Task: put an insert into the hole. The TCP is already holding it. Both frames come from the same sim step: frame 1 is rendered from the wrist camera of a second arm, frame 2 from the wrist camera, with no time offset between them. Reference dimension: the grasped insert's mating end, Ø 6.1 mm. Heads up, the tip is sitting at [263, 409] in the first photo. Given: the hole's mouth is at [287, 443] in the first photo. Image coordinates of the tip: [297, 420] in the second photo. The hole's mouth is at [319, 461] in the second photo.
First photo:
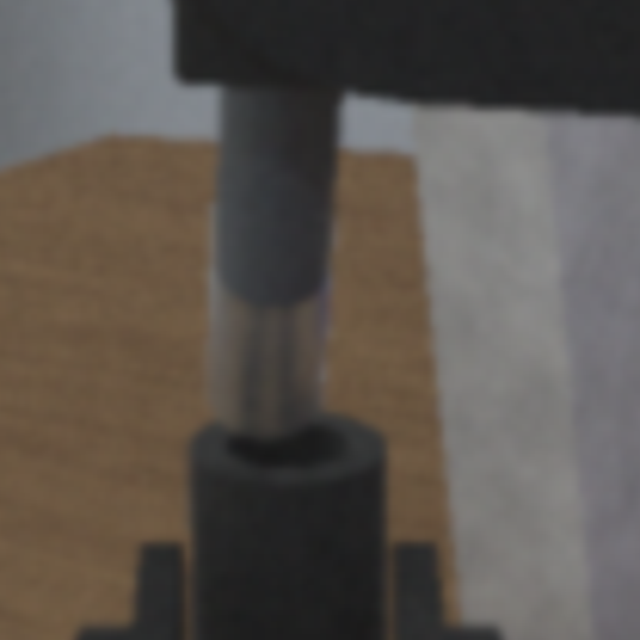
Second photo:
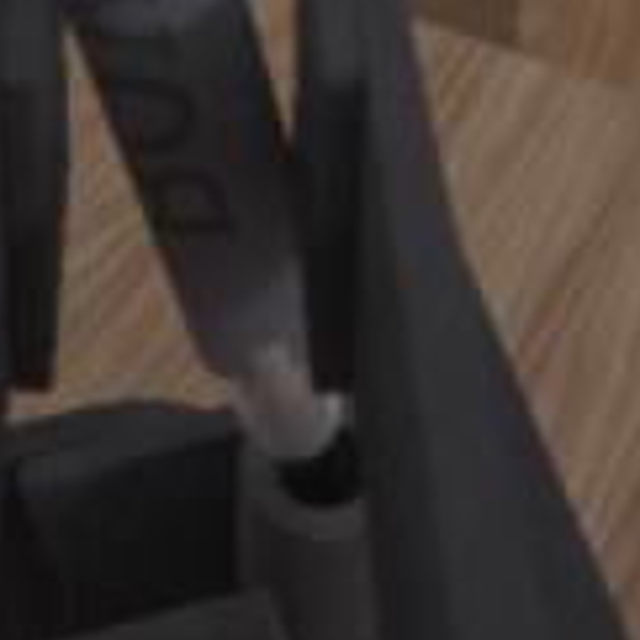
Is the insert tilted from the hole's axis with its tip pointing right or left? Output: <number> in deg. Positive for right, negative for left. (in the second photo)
+13
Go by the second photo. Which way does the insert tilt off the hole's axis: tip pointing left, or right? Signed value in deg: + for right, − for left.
+13
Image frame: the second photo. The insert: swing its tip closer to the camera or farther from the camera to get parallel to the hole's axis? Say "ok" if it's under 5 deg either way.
Closer
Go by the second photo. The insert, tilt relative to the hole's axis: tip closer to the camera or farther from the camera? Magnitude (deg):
Farther, 7 deg
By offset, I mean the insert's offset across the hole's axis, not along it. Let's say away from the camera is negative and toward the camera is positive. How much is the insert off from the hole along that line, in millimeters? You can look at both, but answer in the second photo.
-0.9 mm
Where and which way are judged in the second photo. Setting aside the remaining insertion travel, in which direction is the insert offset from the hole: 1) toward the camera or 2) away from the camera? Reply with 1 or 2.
2
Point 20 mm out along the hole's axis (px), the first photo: [284, 68]
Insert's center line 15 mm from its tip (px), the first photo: [278, 149]
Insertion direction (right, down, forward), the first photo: [0.01, 0.99, 0.12]
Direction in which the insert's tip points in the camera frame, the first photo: [-0.05, 0.93, 0.36]
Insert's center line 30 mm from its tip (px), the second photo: [191, 106]
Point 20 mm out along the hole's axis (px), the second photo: [327, 231]
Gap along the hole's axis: 2.4 mm
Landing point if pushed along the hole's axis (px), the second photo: [296, 446]
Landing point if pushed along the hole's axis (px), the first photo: [263, 453]
